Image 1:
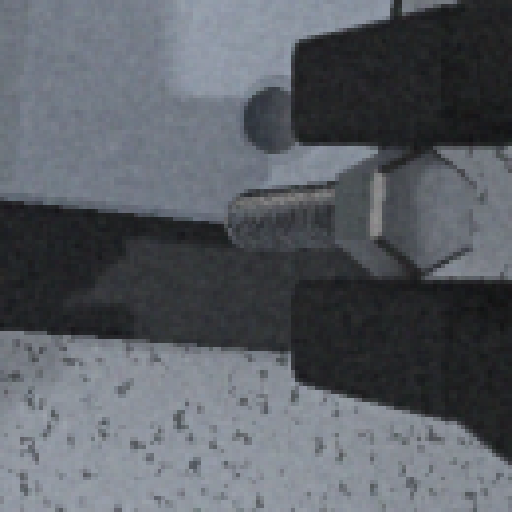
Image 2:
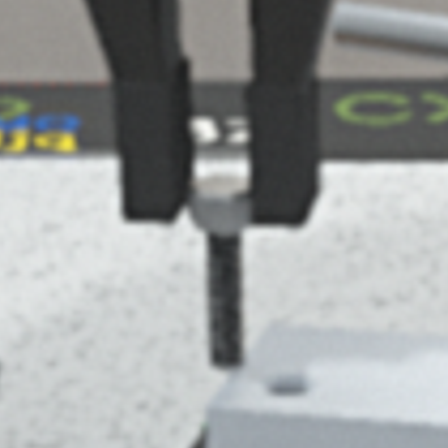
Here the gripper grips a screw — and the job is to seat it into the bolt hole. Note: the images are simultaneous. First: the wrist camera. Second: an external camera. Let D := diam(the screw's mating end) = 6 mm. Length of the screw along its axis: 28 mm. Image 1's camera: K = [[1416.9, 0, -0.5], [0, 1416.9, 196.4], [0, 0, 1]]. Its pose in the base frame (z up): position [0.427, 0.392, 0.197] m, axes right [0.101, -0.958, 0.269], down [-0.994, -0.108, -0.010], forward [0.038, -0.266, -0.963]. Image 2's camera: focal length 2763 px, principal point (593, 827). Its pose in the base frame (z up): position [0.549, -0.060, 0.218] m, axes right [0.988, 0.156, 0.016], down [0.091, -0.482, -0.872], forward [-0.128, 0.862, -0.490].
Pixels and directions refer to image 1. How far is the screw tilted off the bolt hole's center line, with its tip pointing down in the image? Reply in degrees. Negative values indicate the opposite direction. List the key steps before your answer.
Tip at (251, 220)
20 mm back along its center line: (367, 213)
If it were straight, that would be at (356, 221)
The difference has a component of 7.2 px up in the image
At about 11.94 px/mm, that's 7.2 / 11.94 = 0.6 mm
Its tail end leans asin(0.6 / 20) = 2° that way, so its tip points down in the image
=> 2
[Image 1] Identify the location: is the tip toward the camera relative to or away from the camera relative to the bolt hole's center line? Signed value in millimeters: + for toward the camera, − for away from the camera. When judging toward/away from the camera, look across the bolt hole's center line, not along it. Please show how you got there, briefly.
Image 1: tip at (251, 220), bolt hole at (279, 119)
Image 2: tip at (227, 363), bolt hole at (288, 385)
Let g be the gap along the axis, d the offset away from image 1's camera, and s the offset downward in image 1
s ≈ 9.7 mm
In image 1 it looks -3.9 mm out along the axis: 0.45 g + 0.89 d - 0.07 s = -3.9
In image 2 it looks 3.5 mm out along the axis: 0.94 g - 0.35 d + 0.03 s = 3.5
Solving: g = 1.7 mm, d = -4.5 mm
=> 4.5
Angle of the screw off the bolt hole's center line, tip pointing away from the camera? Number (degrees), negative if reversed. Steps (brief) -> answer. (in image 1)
If it were straight, the screw would be seen about 26° from end-on
It's seen about 29° from end-on
Its tail end leans 29 - 26 = 3° away from the camera, so its tip points toward the camera
=> -3
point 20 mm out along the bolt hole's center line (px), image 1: (386, 105)
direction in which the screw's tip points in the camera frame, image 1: [-0.32, 0.04, 0.95]
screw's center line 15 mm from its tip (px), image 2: (224, 269)
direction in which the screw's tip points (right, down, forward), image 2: [-0.05, 0.84, 0.54]
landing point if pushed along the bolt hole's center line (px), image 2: (227, 374)
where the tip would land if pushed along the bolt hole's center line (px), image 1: (243, 220)
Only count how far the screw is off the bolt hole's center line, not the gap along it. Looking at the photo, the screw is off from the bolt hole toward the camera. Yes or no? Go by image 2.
No
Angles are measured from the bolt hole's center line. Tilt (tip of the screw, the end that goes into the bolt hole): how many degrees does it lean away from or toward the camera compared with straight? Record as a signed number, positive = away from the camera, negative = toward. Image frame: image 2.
3°
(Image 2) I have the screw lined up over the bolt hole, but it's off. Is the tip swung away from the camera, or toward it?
Away from the camera.
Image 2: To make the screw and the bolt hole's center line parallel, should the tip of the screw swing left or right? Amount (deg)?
1 deg right
